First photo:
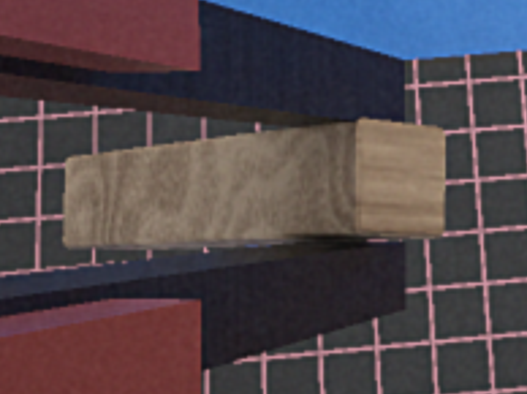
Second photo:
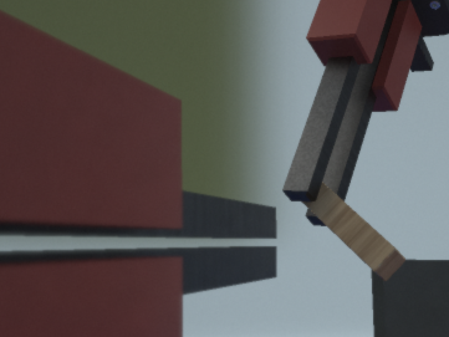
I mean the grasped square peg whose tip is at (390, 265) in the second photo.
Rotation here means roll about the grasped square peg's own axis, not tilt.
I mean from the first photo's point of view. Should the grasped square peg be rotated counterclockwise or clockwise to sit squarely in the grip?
counterclockwise
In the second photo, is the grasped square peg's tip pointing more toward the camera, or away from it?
toward
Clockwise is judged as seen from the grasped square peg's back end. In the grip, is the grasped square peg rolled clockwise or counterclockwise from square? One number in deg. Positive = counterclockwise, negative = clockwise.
-4
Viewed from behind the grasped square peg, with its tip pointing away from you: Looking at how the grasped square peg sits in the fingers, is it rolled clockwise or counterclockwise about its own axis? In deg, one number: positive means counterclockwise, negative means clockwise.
-4
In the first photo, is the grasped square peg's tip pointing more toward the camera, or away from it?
away
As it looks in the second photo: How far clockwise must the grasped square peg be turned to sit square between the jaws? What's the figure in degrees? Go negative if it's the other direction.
4
